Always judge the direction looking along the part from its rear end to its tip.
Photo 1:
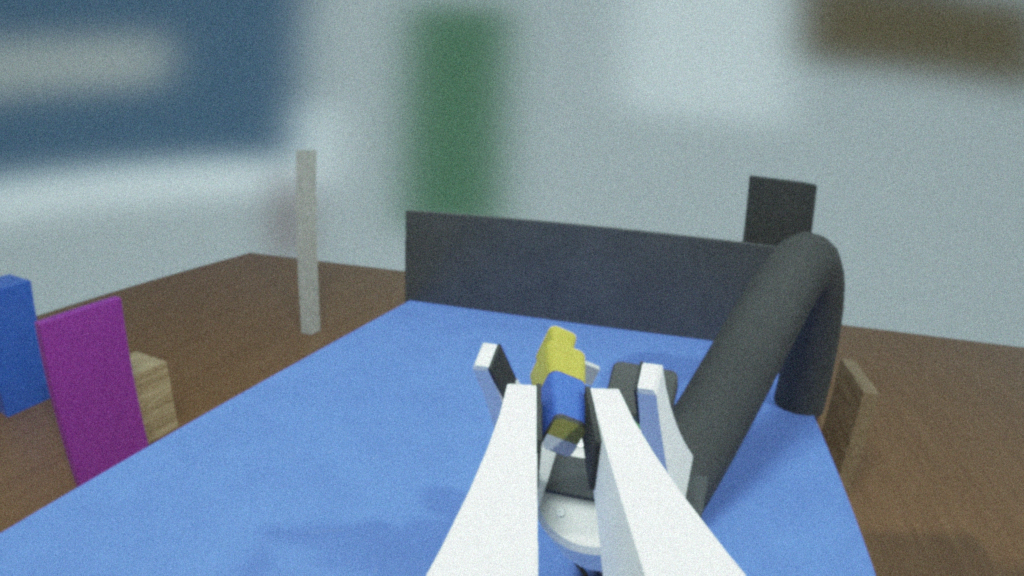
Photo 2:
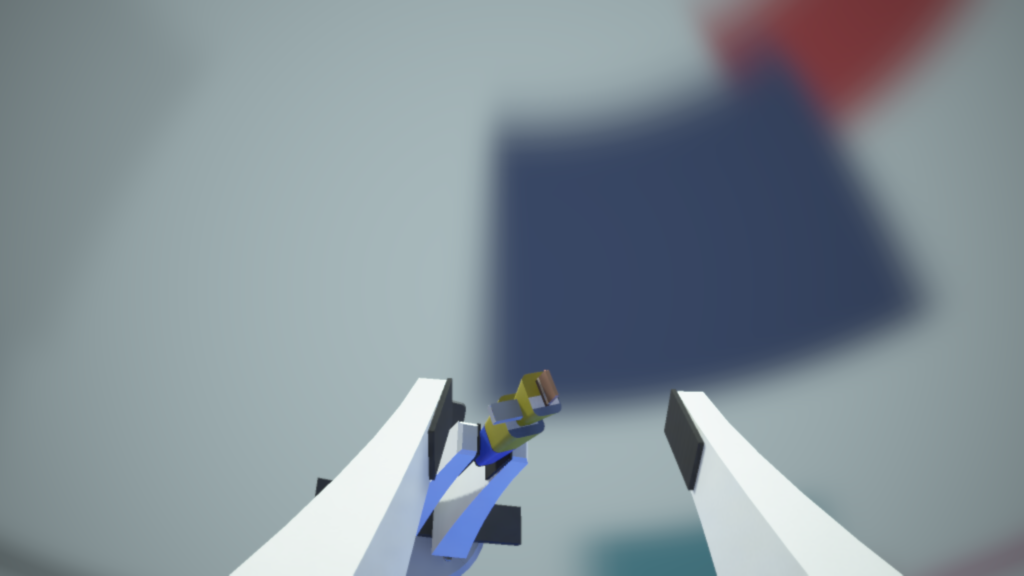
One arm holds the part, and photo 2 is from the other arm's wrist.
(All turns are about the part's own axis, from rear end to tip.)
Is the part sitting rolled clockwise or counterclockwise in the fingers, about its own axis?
clockwise

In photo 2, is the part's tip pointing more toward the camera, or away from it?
toward

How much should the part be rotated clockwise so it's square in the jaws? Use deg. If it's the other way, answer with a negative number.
-21
